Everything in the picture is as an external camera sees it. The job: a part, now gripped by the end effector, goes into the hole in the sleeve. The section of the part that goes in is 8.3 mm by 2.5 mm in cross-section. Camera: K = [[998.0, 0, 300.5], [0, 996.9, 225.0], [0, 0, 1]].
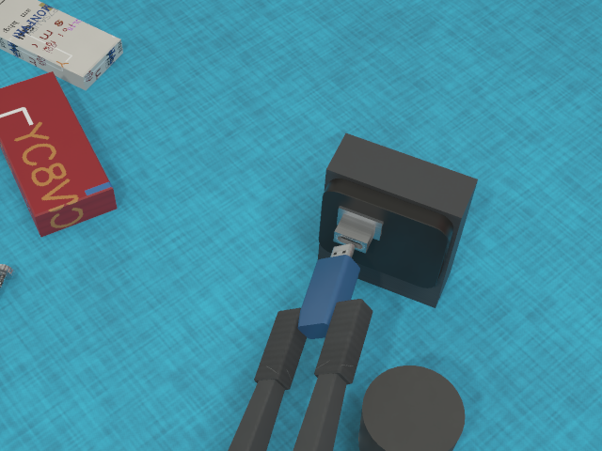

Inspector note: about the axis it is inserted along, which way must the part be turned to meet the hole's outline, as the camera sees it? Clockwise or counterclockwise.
clockwise
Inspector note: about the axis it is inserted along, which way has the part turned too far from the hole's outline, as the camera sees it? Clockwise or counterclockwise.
counterclockwise
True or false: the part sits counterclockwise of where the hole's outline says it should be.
True.
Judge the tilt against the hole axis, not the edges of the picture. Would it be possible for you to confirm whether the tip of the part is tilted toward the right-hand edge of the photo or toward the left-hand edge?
It is tilted toward the left-hand edge.
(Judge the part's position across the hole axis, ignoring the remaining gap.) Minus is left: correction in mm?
1.0 mm
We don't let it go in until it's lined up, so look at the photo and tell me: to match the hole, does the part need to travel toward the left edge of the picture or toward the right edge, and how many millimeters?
Toward the right edge, 1.0 mm
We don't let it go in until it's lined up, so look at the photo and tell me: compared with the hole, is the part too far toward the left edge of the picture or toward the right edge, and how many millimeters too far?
Toward the left edge, 1.0 mm
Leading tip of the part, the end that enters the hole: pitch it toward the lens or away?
Toward the lens
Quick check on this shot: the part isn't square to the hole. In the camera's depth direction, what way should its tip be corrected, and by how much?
Toward the camera, 2°
